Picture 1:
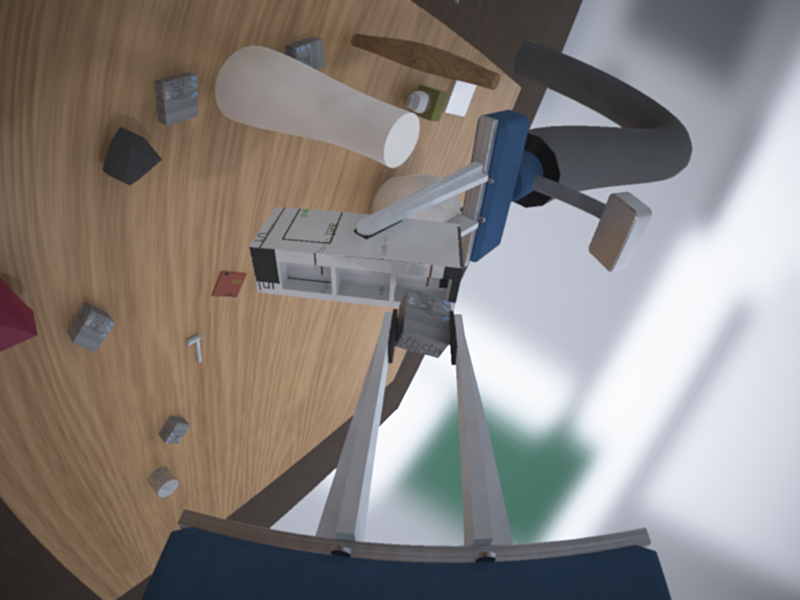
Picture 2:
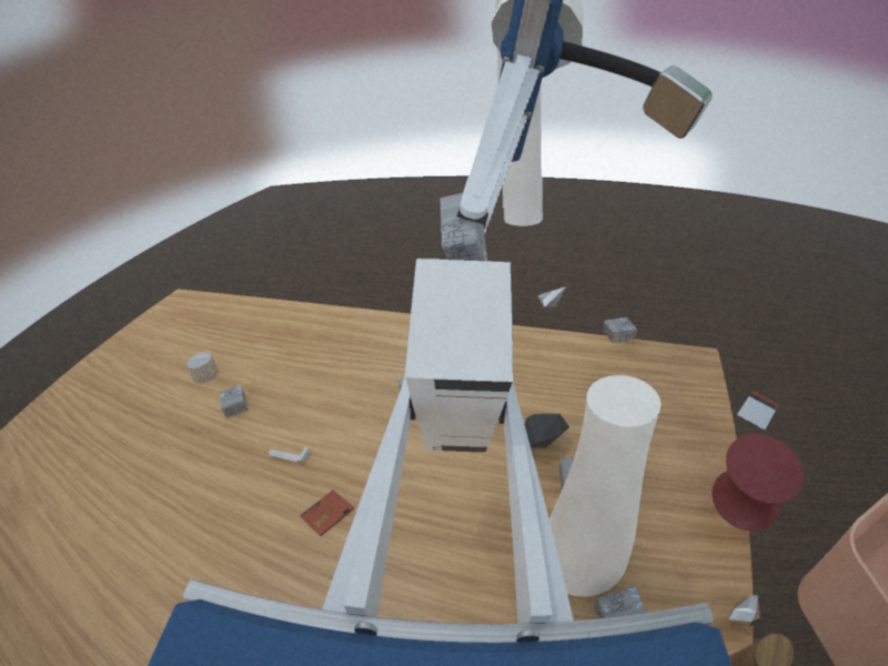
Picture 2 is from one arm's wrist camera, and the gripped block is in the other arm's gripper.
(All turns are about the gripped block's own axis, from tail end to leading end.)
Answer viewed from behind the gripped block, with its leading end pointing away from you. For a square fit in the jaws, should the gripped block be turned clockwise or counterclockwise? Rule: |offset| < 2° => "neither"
counterclockwise
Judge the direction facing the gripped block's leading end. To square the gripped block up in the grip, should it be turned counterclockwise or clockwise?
clockwise
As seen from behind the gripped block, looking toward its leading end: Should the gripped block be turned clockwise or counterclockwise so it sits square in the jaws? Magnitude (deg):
21° counterclockwise
